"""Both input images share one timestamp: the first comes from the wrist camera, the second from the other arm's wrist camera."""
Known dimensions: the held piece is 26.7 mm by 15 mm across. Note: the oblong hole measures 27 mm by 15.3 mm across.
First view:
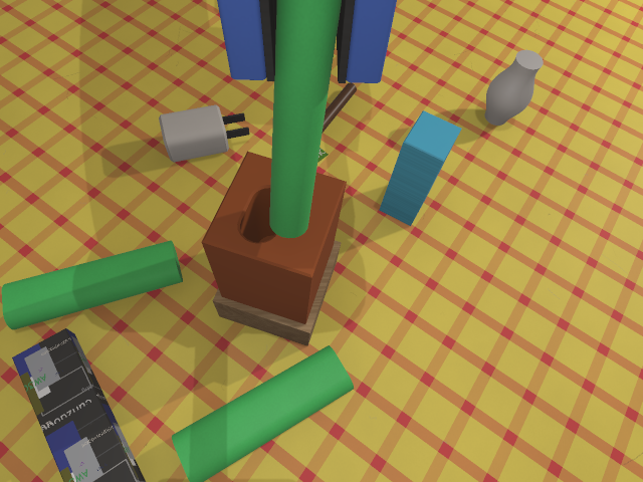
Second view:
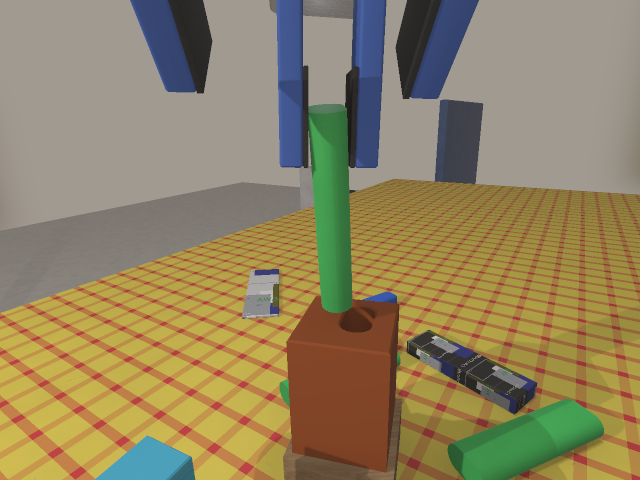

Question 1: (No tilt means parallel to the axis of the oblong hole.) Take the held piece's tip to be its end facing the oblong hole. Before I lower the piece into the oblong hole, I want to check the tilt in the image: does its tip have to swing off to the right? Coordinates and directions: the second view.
No
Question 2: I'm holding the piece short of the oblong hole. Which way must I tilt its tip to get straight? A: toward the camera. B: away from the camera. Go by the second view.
A
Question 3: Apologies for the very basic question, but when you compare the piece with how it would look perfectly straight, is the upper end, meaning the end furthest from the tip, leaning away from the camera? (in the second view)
No
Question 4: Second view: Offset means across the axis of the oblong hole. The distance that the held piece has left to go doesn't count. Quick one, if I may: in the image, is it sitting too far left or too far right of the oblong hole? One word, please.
left
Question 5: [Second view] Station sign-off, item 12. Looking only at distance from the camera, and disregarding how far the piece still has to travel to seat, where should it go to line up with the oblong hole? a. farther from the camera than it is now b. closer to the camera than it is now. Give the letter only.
b
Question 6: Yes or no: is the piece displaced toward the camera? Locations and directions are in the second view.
No
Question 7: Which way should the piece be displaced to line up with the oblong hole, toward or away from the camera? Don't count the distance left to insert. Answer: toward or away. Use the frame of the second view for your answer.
toward
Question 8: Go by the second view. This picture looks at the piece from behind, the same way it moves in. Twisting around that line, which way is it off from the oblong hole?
Counterclockwise.
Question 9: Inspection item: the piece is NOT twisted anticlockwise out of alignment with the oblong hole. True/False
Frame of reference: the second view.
False
